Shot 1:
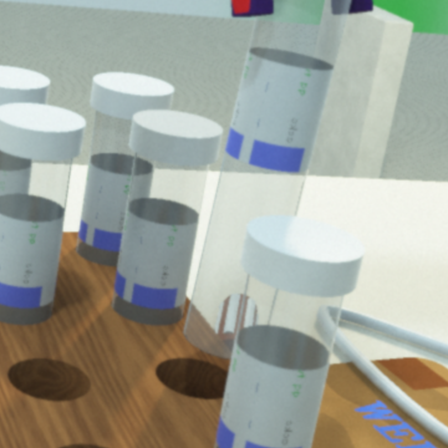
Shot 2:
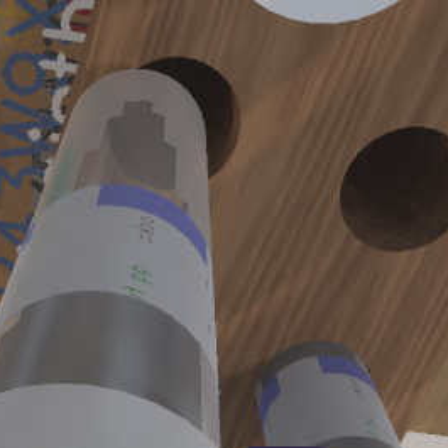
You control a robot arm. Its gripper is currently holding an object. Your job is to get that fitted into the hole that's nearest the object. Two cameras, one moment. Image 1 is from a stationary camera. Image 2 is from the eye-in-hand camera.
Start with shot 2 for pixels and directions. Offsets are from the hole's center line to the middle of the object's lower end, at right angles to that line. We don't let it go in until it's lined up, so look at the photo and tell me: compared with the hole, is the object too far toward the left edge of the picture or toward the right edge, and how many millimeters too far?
Toward the left edge, 8.2 mm

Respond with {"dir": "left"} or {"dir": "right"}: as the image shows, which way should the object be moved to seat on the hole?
{"dir": "right"}

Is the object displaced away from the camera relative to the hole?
No

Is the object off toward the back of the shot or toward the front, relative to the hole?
Toward the front

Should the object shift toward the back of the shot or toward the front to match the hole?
Toward the back

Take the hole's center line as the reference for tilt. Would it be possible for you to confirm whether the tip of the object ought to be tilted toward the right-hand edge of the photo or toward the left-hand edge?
It ought to be tilted toward the left-hand edge.

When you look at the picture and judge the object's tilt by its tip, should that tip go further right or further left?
The tip should go further left.

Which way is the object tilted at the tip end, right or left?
Right
